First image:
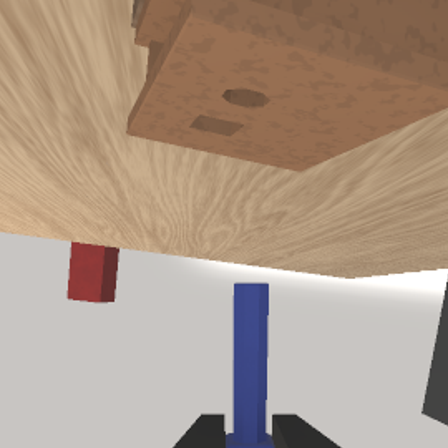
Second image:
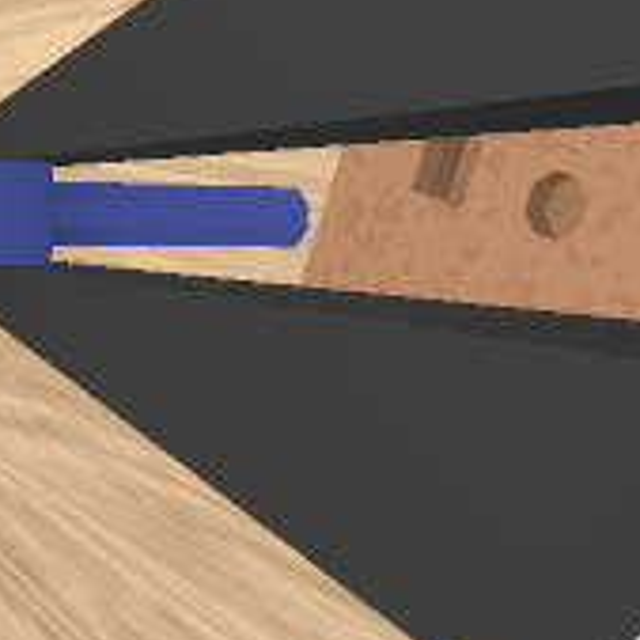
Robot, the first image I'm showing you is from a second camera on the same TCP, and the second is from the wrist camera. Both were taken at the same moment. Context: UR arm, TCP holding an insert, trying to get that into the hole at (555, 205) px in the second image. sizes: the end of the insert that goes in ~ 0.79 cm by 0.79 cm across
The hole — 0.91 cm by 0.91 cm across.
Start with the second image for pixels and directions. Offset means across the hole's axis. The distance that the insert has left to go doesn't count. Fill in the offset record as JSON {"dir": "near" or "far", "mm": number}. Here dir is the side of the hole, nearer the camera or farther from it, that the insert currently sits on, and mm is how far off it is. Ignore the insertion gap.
{"dir": "far", "mm": 11}

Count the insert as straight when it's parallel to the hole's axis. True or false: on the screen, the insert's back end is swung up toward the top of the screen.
False

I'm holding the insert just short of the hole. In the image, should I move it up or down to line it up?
up

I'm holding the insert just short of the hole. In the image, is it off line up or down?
down

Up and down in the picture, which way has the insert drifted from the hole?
Down

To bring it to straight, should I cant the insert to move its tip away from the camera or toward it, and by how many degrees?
Tip away from the camera, 2°

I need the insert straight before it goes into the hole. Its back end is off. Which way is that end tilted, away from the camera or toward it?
Away from the camera.
